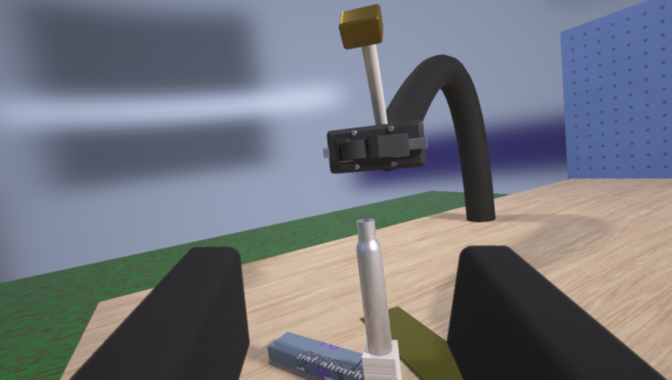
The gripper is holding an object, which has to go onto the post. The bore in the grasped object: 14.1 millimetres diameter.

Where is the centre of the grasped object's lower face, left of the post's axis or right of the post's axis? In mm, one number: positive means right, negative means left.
-0.9
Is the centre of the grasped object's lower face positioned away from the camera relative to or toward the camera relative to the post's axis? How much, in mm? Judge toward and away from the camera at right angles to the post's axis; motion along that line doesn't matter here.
Can't tell exactly from this view: probably between 10.0 mm toward and 5.0 mm away. A closer look or another angle would help.
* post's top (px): (365, 220)
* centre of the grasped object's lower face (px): (356, 159)
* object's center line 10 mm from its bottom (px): (354, 144)
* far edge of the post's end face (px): (365, 218)
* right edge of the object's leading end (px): (370, 156)
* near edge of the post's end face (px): (365, 222)
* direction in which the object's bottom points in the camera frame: [0.16, 0.98, 0.09]
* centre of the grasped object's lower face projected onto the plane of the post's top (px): (364, 222)
